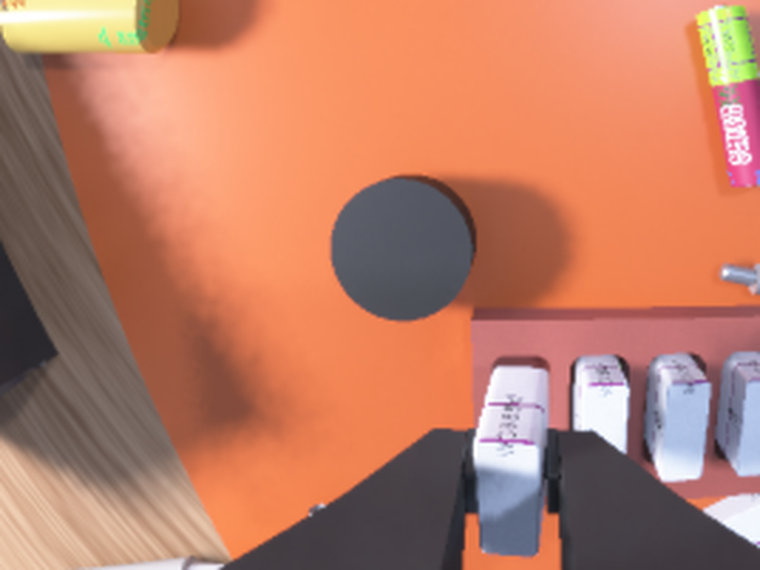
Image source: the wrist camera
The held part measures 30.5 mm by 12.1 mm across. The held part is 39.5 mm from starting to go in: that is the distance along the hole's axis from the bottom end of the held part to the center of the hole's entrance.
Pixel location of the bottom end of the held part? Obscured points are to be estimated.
[521, 424]
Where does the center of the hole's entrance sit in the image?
[520, 413]
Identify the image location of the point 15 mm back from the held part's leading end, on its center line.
[514, 465]
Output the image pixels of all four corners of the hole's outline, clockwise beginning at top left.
[489, 355], [551, 355], [549, 467], [491, 467]
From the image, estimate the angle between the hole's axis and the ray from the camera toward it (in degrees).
24
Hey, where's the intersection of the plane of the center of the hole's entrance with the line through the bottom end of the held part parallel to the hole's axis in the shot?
[521, 365]
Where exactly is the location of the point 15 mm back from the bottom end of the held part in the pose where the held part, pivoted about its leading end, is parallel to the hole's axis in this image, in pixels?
[521, 455]
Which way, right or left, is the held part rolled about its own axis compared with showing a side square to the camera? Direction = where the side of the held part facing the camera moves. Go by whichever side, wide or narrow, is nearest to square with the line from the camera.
left
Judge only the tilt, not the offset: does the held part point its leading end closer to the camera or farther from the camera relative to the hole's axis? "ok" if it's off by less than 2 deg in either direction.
closer
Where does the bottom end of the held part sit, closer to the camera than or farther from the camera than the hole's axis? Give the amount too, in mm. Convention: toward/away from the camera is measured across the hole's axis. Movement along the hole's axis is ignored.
15 mm closer
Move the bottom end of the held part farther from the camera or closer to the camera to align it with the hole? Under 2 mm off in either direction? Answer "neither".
farther
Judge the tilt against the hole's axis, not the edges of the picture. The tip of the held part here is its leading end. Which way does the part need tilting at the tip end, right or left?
Left
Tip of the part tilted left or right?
Right
